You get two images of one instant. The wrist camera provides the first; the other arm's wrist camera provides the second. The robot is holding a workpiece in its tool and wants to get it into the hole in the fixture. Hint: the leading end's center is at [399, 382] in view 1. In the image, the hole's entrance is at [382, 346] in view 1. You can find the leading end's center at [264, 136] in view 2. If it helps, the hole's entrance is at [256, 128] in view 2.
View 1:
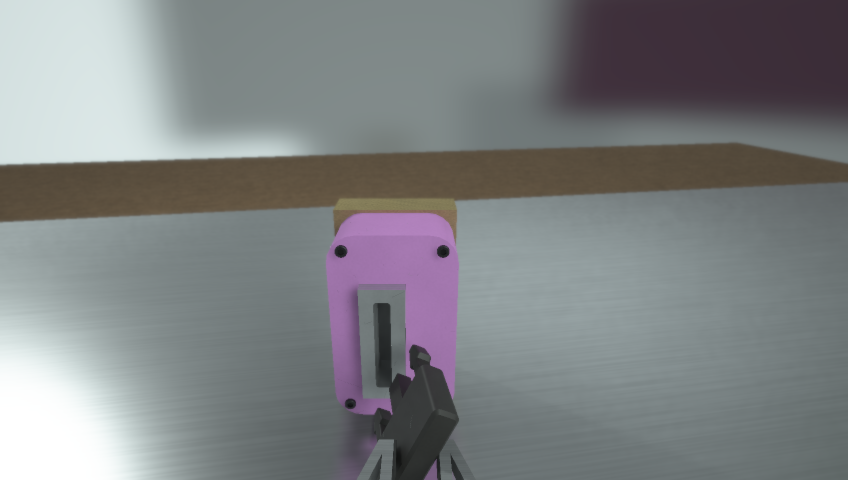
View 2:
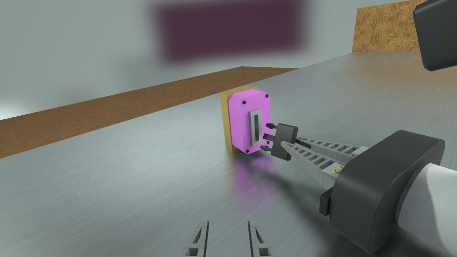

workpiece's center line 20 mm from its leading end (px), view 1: [406, 420]
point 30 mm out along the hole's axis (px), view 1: [376, 404]
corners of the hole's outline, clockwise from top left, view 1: [372, 303], [390, 303], [392, 387], [376, 387]
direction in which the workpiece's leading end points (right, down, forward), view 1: [-0.14, -0.30, 0.94]
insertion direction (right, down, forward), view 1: [0.00, -0.36, 0.93]
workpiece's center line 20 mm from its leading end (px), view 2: [277, 139]
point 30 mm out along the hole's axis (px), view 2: [274, 135]
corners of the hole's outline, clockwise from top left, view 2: [254, 115], [258, 114], [259, 140], [255, 141]
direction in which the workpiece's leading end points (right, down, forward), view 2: [-0.65, -0.19, 0.74]
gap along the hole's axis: 6.6 mm
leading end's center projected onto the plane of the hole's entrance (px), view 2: [260, 134]
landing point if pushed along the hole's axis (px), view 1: [400, 370]

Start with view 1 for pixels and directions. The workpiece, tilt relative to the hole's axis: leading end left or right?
left

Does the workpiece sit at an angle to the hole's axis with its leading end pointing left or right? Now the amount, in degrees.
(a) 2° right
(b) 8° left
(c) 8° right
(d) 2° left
b

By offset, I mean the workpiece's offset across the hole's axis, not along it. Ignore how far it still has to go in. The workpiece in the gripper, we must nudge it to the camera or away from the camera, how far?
To the camera, 9.6 mm.

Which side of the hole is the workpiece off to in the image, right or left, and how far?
Right, 6.9 mm

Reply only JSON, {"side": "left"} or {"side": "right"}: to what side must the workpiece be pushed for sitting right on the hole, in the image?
{"side": "left"}

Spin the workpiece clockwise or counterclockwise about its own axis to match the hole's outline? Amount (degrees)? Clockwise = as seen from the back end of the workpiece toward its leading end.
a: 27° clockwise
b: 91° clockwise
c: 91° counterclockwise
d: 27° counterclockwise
d

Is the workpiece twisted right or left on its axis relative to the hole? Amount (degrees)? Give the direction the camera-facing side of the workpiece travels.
27° right

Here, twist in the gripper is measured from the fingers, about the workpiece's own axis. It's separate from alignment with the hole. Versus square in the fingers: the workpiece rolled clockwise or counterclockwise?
clockwise

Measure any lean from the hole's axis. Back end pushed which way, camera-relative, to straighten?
Away from the camera.
